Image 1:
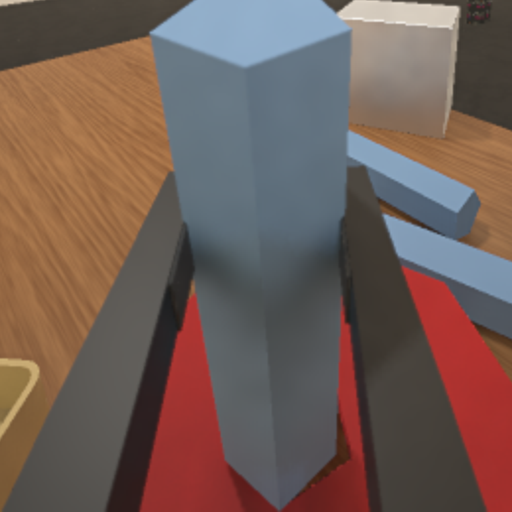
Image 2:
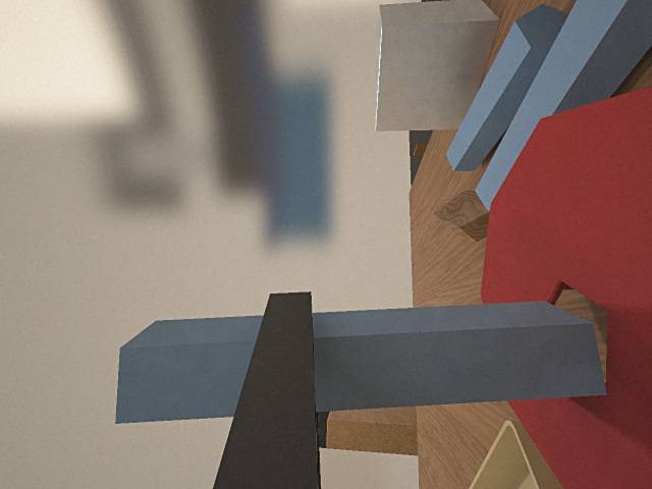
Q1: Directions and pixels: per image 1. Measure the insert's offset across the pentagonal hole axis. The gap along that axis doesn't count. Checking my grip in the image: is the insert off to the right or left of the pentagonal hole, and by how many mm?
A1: Left, 5 mm
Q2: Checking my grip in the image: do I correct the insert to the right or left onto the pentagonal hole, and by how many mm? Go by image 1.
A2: Right, 5 mm
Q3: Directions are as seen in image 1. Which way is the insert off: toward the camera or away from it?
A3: Toward the camera, 3 mm.
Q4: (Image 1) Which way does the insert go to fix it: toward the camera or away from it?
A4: Away from the camera, 3 mm.
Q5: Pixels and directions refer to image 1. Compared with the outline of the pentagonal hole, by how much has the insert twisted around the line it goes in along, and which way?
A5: Anticlockwise, 9.3°.
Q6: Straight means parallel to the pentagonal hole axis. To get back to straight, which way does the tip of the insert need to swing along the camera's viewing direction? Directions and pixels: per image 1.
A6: Toward the camera
